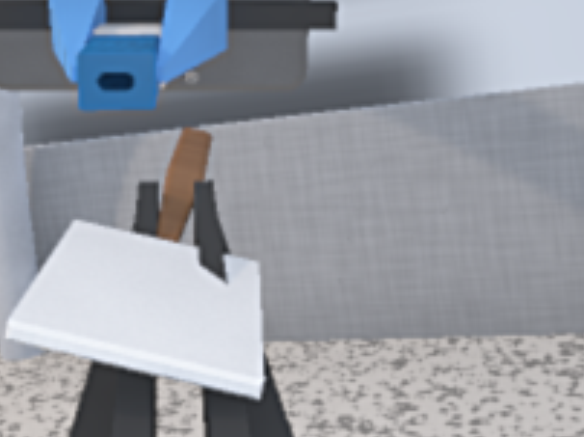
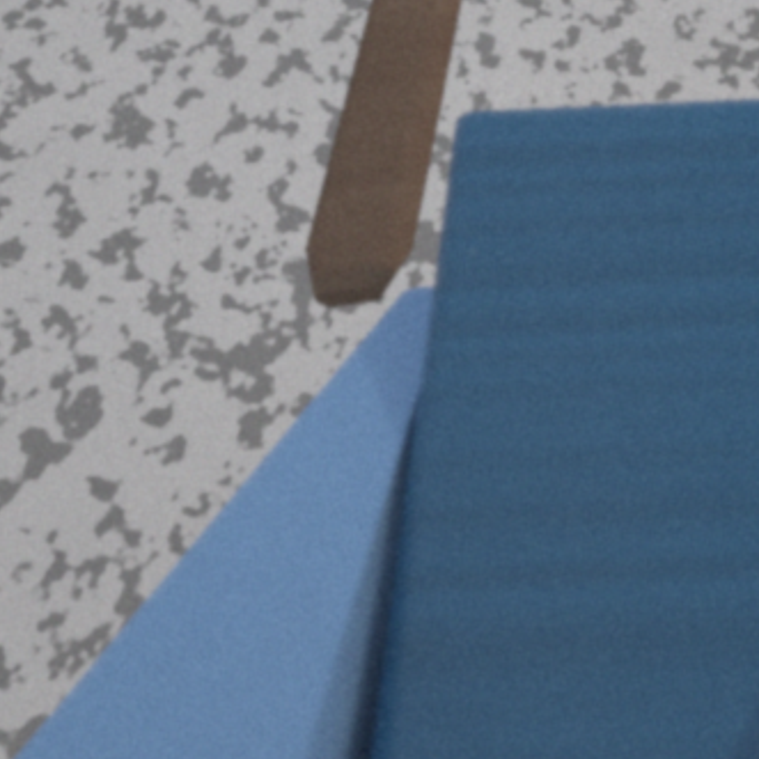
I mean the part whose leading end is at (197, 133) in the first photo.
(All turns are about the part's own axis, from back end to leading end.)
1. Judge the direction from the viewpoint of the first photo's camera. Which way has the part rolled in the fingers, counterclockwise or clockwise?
Clockwise

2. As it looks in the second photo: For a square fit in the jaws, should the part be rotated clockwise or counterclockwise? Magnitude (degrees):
13° clockwise

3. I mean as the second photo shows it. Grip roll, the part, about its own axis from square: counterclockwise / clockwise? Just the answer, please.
Counterclockwise
